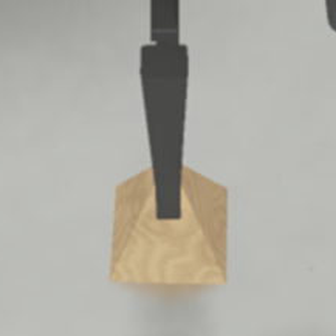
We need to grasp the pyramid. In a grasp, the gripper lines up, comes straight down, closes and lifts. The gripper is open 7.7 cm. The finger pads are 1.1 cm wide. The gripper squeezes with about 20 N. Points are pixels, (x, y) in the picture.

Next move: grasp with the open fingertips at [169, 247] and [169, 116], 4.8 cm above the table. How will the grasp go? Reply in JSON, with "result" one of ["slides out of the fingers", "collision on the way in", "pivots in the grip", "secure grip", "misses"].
{"result": "secure grip"}
